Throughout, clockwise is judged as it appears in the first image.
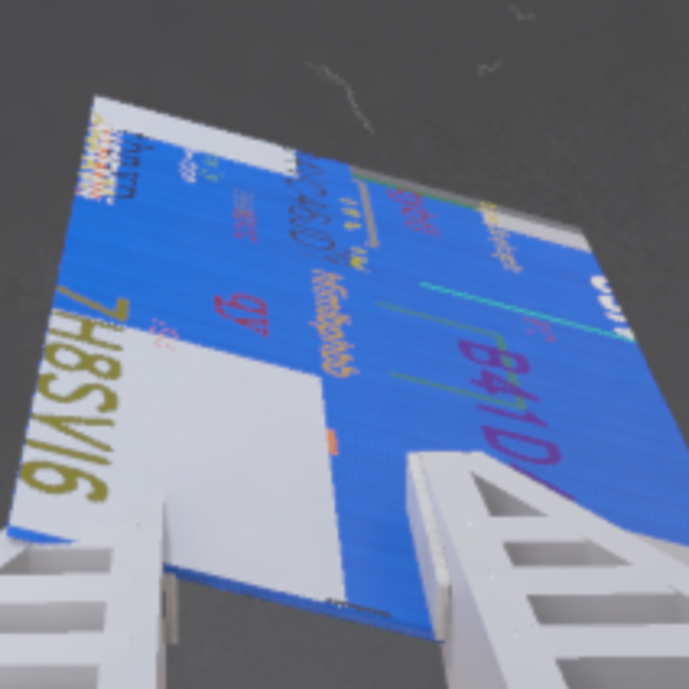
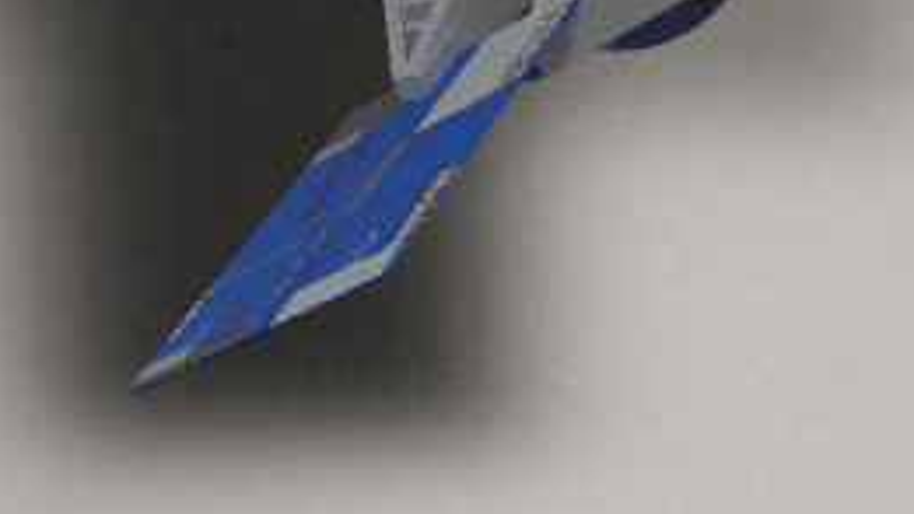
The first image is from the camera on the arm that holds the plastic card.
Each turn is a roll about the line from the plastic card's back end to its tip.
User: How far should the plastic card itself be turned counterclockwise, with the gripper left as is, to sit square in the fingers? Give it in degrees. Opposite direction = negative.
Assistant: +16.7
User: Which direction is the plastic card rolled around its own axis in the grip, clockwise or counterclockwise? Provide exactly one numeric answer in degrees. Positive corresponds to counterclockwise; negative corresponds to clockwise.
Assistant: -16.7
